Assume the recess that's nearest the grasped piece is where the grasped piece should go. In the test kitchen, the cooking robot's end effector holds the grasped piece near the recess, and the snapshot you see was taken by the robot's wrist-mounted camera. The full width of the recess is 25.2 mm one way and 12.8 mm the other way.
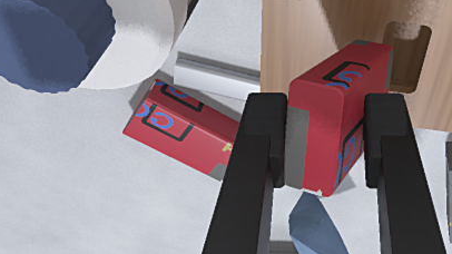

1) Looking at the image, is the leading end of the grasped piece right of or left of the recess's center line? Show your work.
Tip at [368, 83], recess at [401, 59]
Gap along the axis ≈ 8.4 mm
Pushed straight in, it lands at [369, 64]
Its miss has a component of 31.9 px left
Scale that way ≈ 3.48 px/mm
Offset = 31.9 / 3.48 = 9.2 mm
Final answer: left
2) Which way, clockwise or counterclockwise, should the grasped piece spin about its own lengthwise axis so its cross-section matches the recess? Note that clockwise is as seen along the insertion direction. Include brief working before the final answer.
Across its tip, its midline runs from [350, 79] to [387, 87]
Matched to the recess, that would run from [350, 78] to [387, 89]
So it's rolled about 5° counterclockwise
Final answer: clockwise
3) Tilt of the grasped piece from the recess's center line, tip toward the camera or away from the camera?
away
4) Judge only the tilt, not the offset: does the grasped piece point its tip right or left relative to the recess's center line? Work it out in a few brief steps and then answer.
Tip at [368, 83]
30 mm back along its center line: [331, 119]
If it were straight, that would be at [365, 168]
The difference has a component of 32.5 px left
At about 4.37 px/mm, that's 32.5 / 4.37 = 7.4 mm
Its back end leans asin(7.4 / 30) = 14° that way, so its tip points right
Final answer: right
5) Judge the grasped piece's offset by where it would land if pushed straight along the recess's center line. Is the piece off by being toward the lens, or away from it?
Away from the lens, 2.2 mm.
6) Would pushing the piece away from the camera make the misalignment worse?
Yes
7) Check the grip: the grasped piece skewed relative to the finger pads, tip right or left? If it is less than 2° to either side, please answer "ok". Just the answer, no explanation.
right
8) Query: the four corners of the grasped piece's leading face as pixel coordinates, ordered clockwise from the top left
[354, 39], [393, 47], [382, 127], [345, 118]
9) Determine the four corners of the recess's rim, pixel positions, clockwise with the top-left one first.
[386, 20], [433, 26], [414, 94], [372, 88]
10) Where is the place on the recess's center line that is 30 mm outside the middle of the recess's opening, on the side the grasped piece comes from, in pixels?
[404, 136]
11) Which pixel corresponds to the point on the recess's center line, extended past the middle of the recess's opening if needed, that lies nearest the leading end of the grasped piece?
[402, 78]
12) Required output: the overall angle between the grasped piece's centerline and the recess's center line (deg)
28°
